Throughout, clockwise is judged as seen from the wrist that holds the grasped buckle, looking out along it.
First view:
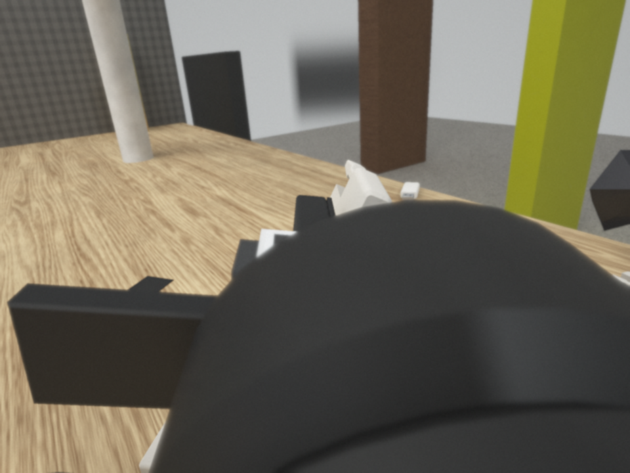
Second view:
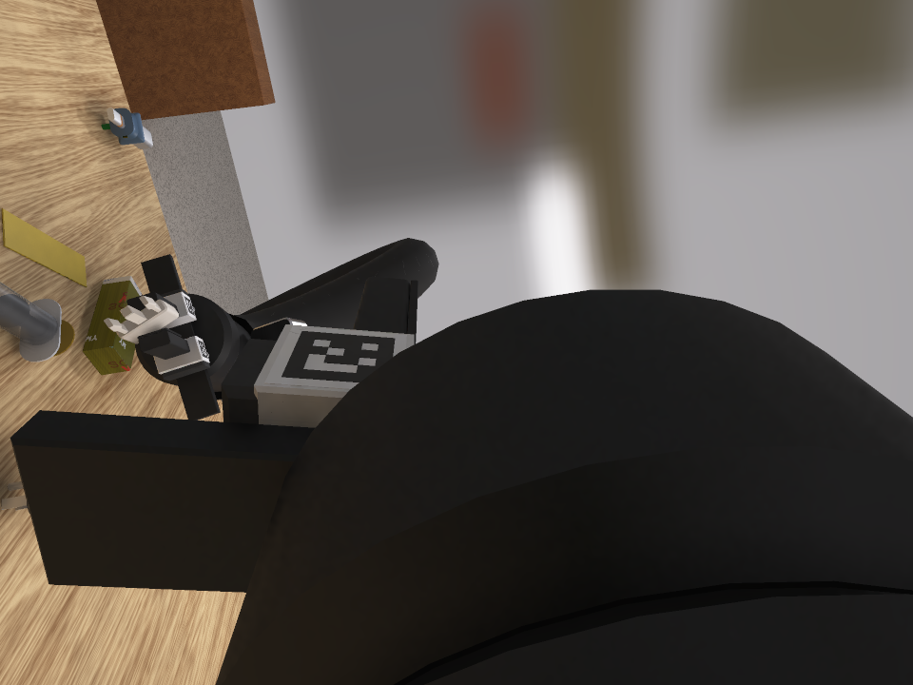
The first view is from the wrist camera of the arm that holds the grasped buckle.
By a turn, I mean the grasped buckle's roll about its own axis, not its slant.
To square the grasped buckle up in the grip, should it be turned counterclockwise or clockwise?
counterclockwise

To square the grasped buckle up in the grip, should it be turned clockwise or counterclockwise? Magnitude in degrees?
counterclockwise, 17°

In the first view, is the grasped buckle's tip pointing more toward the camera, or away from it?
away
